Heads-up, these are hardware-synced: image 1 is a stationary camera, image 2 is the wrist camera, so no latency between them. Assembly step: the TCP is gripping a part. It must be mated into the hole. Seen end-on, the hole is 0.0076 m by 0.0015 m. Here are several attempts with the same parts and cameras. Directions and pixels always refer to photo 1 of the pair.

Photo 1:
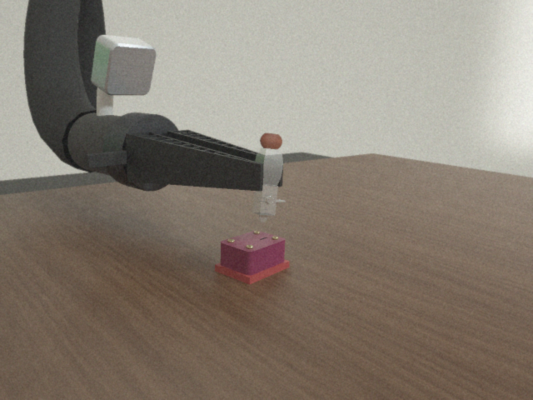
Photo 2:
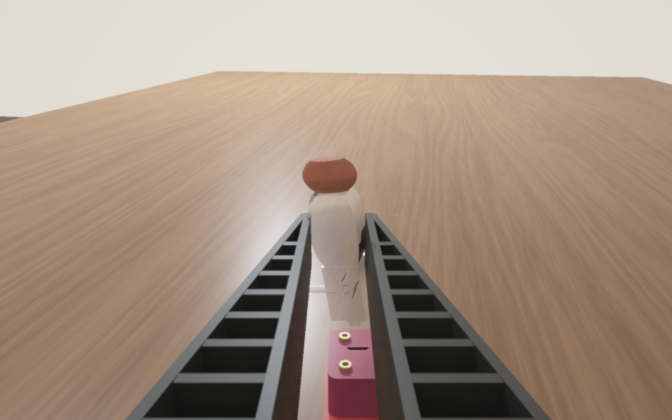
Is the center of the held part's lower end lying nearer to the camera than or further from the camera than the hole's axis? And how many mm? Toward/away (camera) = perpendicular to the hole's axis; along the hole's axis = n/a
further, 2 mm
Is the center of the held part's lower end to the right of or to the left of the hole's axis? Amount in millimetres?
left, 1 mm
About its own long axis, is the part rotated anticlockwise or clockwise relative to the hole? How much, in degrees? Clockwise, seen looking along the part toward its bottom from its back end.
clockwise, 17 degrees
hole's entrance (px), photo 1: (263, 238)
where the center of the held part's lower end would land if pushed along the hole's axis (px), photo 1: (262, 237)
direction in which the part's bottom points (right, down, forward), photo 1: [-0.11, 0.99, 0.10]

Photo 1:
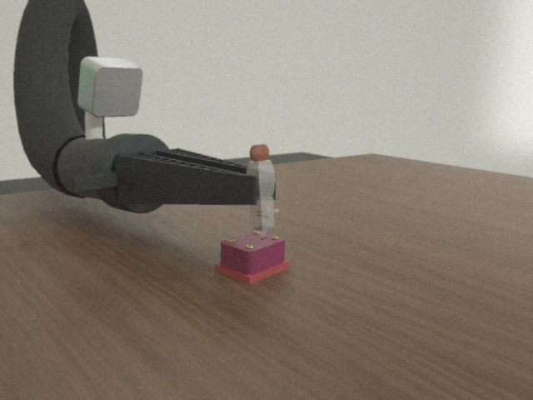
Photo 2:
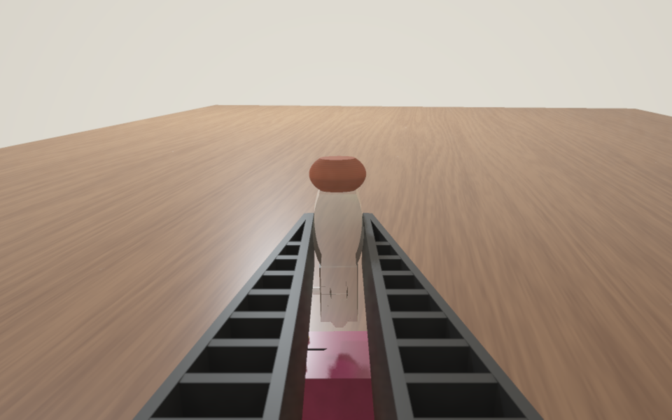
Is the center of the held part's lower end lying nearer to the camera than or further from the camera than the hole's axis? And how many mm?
nearer, 10 mm
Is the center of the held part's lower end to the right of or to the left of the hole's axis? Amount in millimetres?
0 mm
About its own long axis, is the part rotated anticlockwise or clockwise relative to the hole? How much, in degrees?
0 degrees
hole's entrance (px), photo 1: (263, 238)
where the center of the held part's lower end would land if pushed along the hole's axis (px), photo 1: (262, 243)
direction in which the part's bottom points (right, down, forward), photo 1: [0.04, 0.98, 0.17]
